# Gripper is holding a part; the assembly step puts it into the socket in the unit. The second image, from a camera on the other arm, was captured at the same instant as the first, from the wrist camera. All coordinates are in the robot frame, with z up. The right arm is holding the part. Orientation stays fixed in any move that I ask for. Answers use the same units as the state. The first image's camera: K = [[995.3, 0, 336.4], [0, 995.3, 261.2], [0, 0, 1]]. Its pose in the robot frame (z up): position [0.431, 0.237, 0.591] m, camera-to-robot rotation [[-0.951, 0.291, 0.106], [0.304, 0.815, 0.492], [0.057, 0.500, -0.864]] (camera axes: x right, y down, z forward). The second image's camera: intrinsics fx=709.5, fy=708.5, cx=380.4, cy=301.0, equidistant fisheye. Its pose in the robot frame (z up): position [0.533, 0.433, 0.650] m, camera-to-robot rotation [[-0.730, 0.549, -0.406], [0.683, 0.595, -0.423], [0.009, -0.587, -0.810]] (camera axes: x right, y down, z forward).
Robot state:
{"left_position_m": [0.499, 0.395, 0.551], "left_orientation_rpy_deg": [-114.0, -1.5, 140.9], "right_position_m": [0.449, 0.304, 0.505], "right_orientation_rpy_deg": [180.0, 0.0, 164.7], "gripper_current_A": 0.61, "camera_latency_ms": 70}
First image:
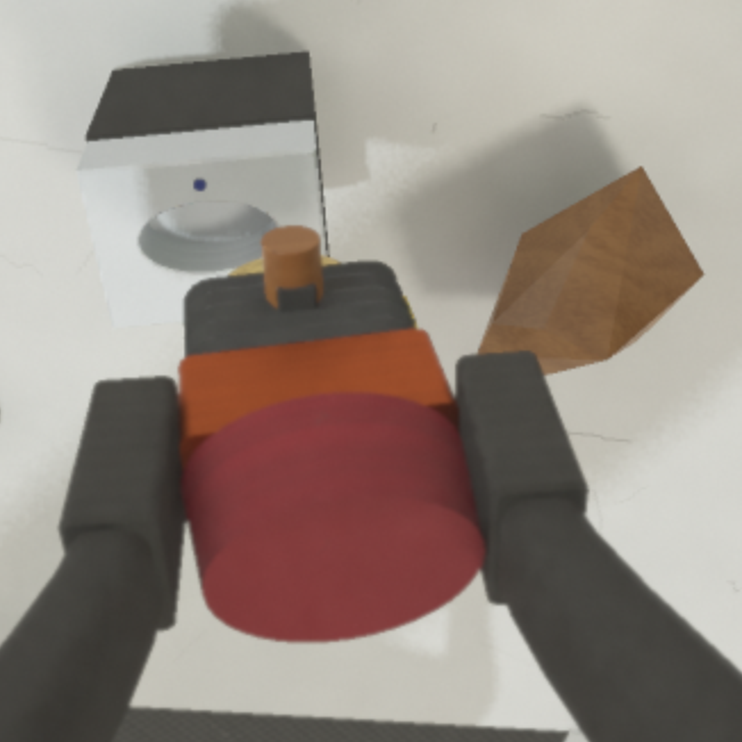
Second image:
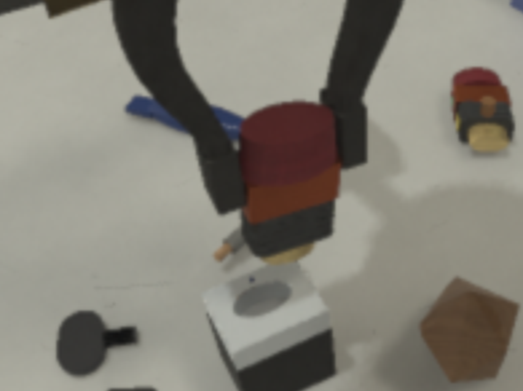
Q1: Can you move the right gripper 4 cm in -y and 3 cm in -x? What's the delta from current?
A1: [-0.030, -0.040, 0.000]
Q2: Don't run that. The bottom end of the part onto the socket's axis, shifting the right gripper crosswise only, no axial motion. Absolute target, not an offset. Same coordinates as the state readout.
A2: [0.461, 0.302, 0.505]
